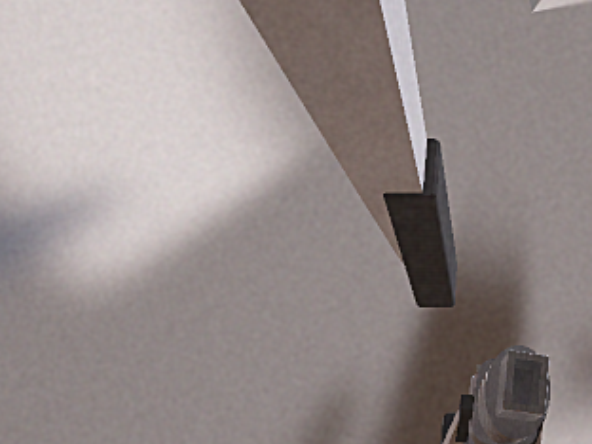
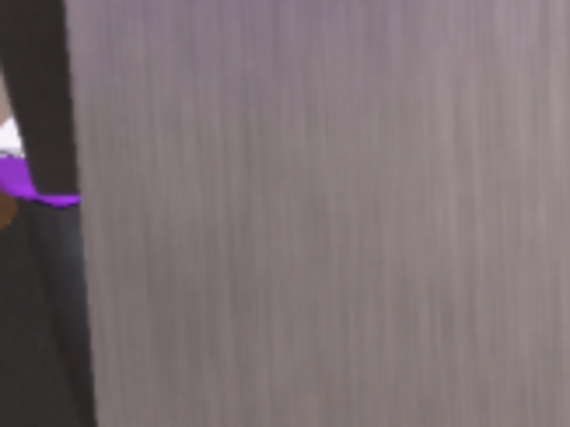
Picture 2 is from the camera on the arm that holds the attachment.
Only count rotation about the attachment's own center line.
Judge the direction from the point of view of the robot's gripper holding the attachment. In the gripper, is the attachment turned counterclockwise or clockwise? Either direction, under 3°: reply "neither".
counterclockwise
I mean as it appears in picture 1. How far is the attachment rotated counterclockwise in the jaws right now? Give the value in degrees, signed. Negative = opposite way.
-4
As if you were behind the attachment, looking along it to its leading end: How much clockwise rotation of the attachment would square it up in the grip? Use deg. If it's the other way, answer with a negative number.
4
